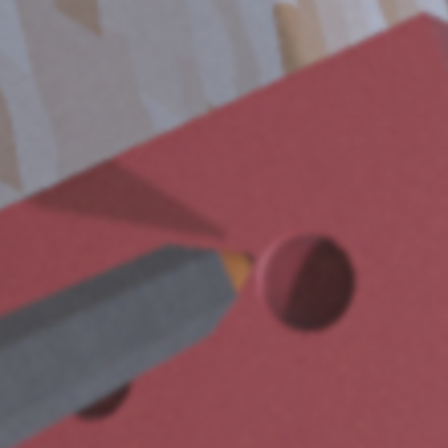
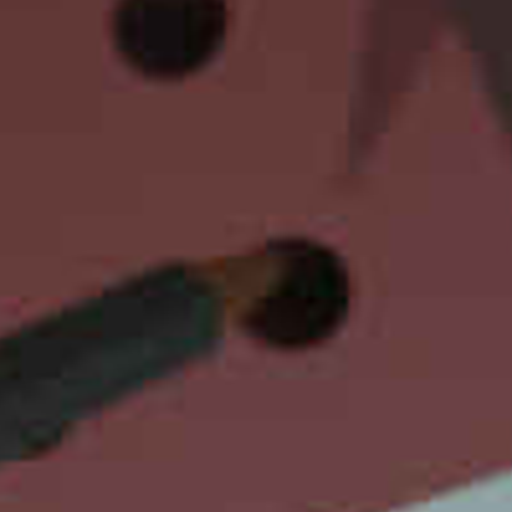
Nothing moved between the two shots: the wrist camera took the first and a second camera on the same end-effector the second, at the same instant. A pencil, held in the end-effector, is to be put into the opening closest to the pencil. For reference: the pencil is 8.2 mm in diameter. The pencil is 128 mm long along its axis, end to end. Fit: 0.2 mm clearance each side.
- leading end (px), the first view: (250, 258)
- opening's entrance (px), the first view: (305, 282)
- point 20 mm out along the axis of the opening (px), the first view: (208, 265)
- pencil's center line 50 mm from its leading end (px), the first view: (59, 353)
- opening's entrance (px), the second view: (290, 292)
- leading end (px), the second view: (296, 253)
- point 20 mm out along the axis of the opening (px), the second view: (214, 315)
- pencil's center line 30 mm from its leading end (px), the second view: (87, 355)
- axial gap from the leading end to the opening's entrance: 4.7 mm
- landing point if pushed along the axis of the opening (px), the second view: (312, 249)
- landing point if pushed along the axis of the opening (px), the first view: (272, 262)

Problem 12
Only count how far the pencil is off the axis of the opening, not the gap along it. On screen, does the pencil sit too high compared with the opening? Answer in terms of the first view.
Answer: Yes

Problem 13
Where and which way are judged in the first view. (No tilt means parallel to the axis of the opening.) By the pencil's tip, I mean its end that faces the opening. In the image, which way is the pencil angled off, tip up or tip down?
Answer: Tip up

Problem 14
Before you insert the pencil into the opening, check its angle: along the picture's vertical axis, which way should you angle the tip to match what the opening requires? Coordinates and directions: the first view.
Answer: Down

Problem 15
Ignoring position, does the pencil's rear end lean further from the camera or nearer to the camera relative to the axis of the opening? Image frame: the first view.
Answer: nearer

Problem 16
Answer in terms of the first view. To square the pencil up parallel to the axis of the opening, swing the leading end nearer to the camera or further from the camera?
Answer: nearer

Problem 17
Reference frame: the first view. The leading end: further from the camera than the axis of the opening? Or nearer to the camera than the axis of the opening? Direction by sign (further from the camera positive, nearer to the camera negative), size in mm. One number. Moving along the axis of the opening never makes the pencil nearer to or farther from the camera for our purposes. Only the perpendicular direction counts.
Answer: 3.4

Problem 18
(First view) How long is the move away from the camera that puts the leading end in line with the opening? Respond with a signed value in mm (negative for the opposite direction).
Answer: -3.4
